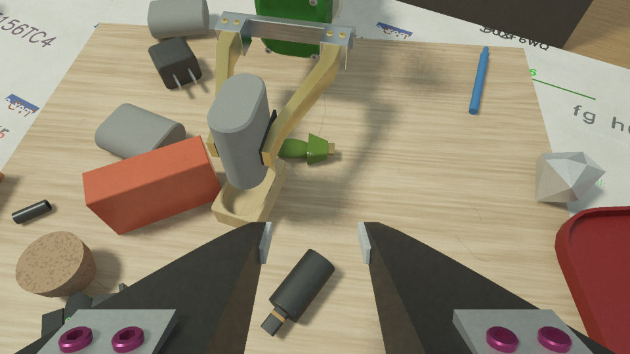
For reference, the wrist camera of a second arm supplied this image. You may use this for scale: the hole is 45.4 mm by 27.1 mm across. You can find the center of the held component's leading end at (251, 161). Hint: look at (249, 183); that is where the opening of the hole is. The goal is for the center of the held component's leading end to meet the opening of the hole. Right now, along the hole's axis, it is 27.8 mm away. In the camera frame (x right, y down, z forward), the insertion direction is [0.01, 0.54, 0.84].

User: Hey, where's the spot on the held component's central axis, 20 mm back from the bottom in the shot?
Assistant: (246, 139)
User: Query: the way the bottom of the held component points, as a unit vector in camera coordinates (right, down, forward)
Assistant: [0.01, 0.57, 0.82]
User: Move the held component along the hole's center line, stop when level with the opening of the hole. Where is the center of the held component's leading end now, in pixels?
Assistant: (258, 186)
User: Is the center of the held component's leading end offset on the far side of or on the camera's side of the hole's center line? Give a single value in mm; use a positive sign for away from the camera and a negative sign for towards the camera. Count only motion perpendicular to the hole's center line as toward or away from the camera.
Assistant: -3.8
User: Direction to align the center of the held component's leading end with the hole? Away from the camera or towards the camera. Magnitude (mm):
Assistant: 3.8 mm away
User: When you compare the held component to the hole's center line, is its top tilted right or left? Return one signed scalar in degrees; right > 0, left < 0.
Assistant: 0.7
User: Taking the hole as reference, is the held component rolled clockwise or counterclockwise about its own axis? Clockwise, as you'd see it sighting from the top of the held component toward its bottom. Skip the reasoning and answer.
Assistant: counterclockwise
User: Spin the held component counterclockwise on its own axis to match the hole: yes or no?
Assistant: no
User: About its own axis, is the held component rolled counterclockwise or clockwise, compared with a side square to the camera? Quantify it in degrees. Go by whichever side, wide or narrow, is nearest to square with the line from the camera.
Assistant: 28.2° clockwise
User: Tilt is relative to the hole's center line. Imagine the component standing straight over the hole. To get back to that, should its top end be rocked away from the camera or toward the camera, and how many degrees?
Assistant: Toward the camera, 1.9 degrees.
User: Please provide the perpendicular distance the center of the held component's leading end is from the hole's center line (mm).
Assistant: 6.4
